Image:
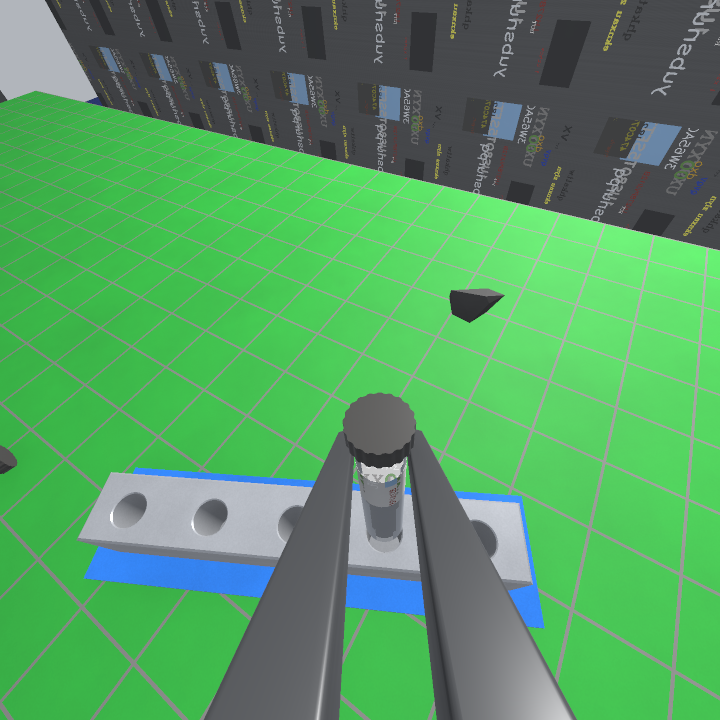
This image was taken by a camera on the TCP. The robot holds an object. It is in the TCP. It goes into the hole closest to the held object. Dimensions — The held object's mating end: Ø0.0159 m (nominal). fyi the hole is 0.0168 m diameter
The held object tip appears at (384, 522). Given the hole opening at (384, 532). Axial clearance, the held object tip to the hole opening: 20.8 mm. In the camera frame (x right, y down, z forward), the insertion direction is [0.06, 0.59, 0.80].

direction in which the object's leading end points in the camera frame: [0.07, 0.69, 0.73]
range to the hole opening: 18.7 cm

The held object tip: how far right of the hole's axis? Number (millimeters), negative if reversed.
0.0
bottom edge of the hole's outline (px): (384, 552)

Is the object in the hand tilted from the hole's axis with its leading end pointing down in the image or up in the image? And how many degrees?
7° down
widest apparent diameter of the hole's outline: 39 px
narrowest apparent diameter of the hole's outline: 35 px

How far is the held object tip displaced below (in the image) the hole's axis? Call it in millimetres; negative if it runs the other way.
0.1
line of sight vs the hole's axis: 10°

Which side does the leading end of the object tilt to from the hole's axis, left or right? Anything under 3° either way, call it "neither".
neither

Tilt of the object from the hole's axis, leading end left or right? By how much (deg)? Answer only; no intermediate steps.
1° right
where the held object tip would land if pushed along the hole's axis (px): (384, 532)
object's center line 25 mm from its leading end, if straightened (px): (383, 507)
